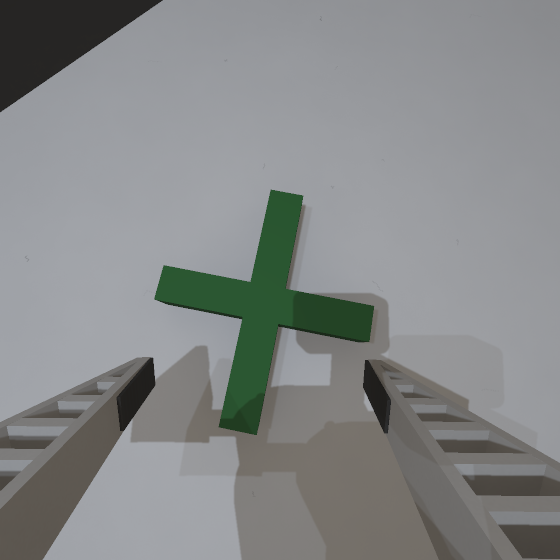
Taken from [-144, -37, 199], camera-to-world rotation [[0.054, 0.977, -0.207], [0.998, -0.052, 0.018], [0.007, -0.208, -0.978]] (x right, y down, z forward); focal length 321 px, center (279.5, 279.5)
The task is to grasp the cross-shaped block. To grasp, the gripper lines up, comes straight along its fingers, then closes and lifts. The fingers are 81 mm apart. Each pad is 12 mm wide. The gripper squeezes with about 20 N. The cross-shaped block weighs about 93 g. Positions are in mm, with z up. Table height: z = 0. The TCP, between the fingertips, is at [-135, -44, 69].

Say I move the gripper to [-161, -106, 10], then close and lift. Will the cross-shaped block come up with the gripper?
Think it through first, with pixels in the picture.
Open fingertips: [87, 322] and [226, 324]
Their height above the table: 10 mm
Way in: a finger hits the cross-shaped block at [236, 345].
Answer: No

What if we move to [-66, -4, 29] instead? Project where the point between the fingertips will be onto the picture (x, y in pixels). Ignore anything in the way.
[356, 514]

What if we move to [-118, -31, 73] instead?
[298, 420]

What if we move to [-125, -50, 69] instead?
[245, 400]

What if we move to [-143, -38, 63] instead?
[276, 348]

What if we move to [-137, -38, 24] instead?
[277, 361]

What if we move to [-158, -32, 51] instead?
[286, 315]

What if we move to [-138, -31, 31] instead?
[288, 358]

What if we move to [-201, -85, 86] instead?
[140, 198]
